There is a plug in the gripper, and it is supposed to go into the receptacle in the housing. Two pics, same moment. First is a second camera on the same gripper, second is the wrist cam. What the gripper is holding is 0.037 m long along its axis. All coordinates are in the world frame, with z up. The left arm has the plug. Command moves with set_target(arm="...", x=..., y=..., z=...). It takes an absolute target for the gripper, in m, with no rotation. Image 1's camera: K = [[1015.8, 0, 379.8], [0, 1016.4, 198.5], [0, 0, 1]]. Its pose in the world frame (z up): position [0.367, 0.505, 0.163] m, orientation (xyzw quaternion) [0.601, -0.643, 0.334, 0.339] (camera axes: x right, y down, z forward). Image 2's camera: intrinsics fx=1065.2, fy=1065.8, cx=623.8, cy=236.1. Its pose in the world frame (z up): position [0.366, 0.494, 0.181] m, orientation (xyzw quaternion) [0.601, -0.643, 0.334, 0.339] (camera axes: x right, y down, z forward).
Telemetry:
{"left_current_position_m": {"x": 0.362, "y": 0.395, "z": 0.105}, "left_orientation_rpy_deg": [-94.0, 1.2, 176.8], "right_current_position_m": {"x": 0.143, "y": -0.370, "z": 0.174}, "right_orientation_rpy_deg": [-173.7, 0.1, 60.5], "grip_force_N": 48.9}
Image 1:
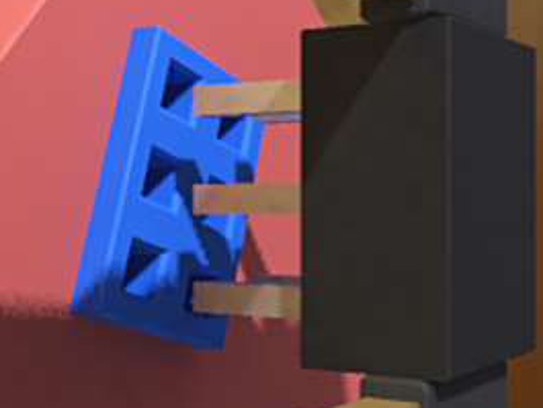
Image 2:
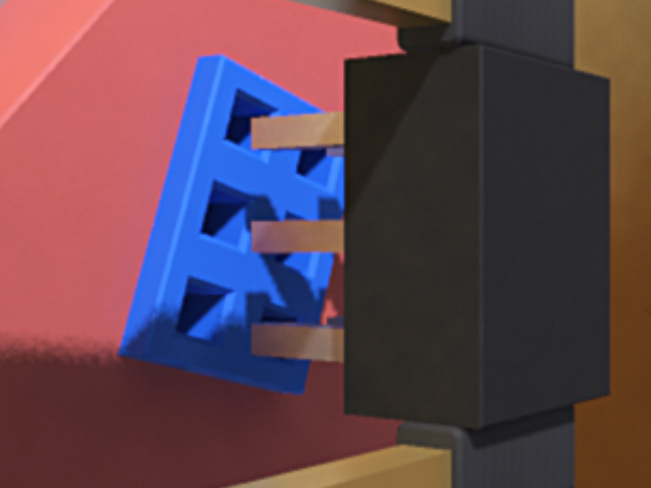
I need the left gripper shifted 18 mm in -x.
set_target(arm="left", x=0.344, y=0.395, z=0.105)
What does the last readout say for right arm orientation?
[-173.7, 0.1, 60.5]
